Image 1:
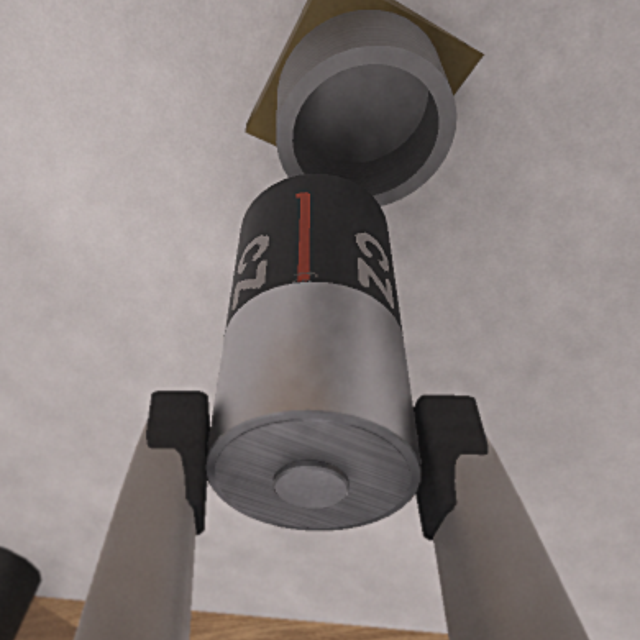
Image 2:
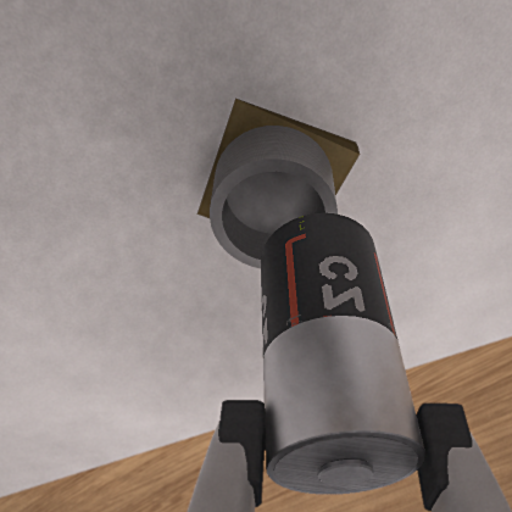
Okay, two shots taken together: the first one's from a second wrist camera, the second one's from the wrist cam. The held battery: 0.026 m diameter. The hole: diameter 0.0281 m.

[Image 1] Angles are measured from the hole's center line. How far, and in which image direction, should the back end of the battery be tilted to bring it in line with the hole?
2° to the right
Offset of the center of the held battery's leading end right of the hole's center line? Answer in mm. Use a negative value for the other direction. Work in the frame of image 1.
-11.2
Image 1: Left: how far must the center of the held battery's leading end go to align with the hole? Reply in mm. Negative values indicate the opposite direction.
-11.2
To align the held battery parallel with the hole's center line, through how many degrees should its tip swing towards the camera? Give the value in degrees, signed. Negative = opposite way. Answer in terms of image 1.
3
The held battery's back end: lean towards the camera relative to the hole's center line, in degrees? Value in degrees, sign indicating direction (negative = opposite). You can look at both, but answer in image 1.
3
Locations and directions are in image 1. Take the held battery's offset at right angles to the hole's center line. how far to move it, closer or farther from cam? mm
closer, 4.1 mm
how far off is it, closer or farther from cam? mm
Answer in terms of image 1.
farther, 4.1 mm
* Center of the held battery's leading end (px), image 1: [312, 238]
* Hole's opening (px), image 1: [364, 136]
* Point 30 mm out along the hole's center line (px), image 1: [379, 230]
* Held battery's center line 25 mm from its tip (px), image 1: [312, 336]
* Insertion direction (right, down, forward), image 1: [0.06, -0.74, 0.67]
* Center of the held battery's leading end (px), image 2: [317, 260]
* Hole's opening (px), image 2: [273, 220]
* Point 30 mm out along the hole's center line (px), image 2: [273, 298]
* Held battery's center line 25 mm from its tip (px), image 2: [329, 347]
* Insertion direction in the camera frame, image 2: [-0.01, -0.79, 0.61]
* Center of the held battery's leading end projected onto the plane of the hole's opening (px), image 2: [312, 199]
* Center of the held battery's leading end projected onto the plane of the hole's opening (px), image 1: [309, 163]
